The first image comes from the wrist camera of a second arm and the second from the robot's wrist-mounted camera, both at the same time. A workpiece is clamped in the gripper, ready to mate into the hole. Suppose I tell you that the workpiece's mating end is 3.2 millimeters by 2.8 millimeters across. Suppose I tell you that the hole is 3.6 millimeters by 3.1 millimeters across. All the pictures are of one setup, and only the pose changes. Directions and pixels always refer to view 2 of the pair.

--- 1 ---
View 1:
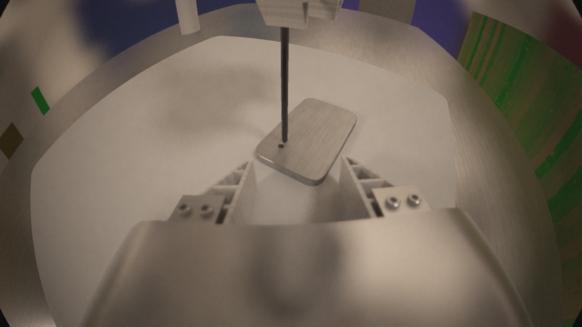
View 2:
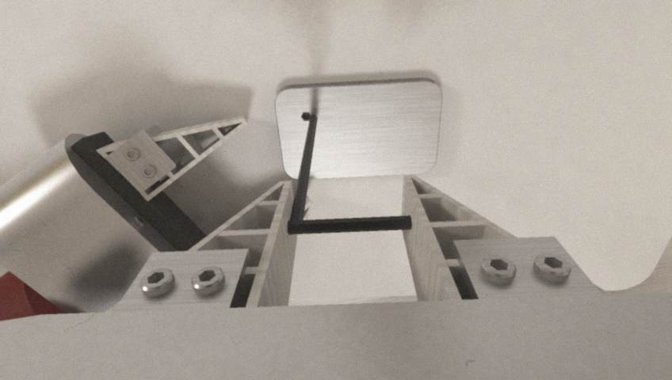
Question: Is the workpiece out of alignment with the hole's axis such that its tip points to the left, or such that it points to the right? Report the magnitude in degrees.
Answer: 0 degrees

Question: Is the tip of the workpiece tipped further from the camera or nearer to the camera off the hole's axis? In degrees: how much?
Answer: 0 degrees
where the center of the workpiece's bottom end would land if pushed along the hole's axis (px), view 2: [313, 117]
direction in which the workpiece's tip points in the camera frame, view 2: [0.00, -0.50, 0.86]
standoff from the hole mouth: 0.0011 m

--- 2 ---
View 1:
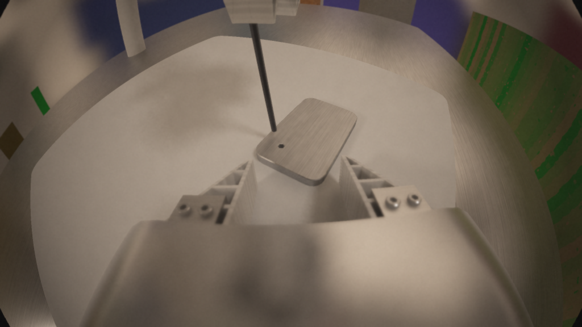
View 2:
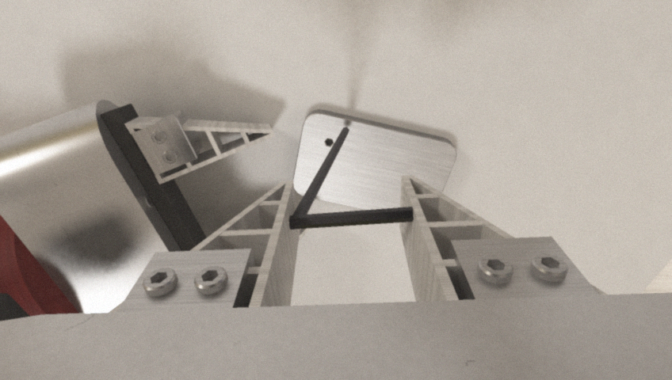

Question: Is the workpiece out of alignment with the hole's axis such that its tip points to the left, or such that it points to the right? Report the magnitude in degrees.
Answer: 7 degrees right

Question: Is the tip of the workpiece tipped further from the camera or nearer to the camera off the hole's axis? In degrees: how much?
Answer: 3 degrees further
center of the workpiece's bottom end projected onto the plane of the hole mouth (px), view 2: [346, 127]
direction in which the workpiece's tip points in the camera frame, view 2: [0.18, -0.42, 0.89]
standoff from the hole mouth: 0.0033 m

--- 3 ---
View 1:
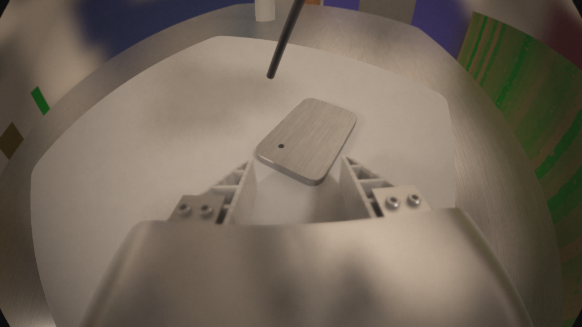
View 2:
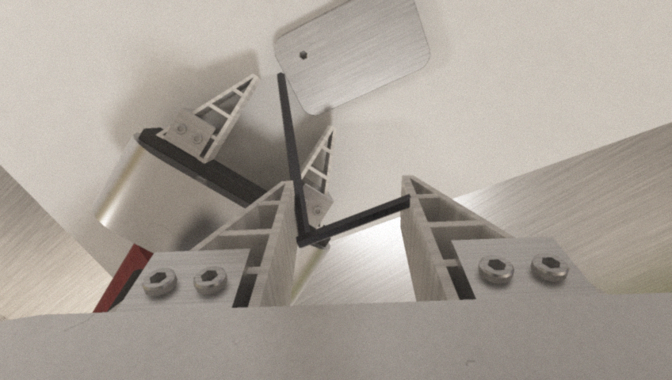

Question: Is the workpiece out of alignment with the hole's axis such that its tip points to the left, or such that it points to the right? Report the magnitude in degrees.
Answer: 11 degrees left

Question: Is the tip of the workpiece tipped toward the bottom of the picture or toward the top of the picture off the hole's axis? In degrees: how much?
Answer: 17 degrees up
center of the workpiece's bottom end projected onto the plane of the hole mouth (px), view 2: [293, 55]
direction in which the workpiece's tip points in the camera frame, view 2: [-0.18, -0.72, 0.67]
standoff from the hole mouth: 0.0426 m
